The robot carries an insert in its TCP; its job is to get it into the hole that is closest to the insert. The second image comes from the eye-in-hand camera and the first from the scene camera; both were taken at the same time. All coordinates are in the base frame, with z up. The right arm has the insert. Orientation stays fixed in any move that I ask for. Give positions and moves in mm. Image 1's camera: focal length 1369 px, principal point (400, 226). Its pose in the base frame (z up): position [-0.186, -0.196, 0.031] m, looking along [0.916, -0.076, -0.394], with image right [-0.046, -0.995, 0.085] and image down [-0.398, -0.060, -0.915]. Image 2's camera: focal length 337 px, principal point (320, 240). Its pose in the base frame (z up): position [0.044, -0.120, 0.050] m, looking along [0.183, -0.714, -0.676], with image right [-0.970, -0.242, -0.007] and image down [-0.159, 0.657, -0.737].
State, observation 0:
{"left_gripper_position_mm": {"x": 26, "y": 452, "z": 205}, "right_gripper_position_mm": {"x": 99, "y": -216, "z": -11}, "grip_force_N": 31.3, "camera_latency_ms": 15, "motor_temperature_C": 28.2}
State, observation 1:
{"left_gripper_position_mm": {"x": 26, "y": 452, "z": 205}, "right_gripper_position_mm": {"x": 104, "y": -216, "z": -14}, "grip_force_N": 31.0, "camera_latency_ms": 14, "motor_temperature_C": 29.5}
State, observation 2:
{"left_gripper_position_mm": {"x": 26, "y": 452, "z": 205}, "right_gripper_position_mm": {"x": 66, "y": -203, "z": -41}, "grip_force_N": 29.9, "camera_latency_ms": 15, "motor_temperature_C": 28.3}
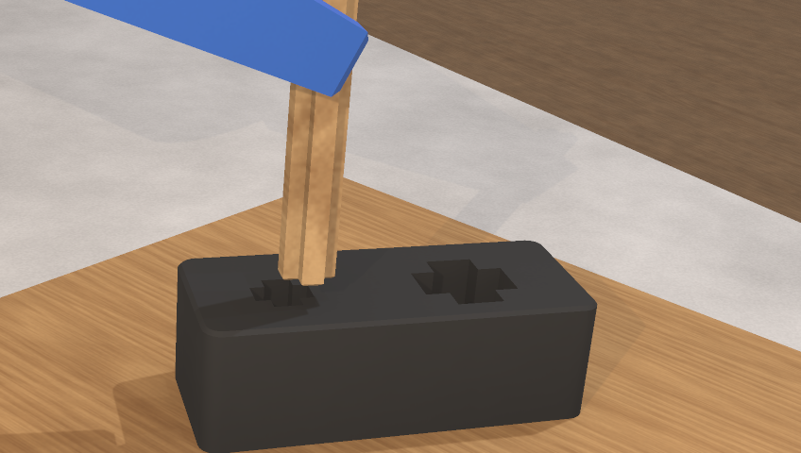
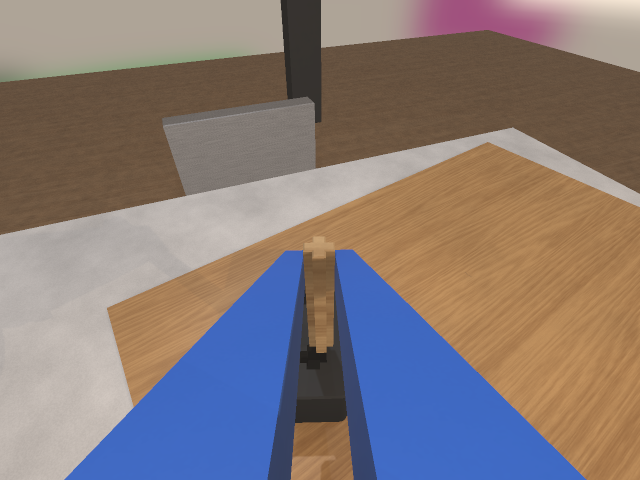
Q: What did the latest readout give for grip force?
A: 29.9 N
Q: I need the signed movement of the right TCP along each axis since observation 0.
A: {"x": -33, "y": 13, "z": -30}
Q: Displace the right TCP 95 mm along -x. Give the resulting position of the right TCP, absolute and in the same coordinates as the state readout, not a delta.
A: {"x": -29, "y": -203, "z": -41}
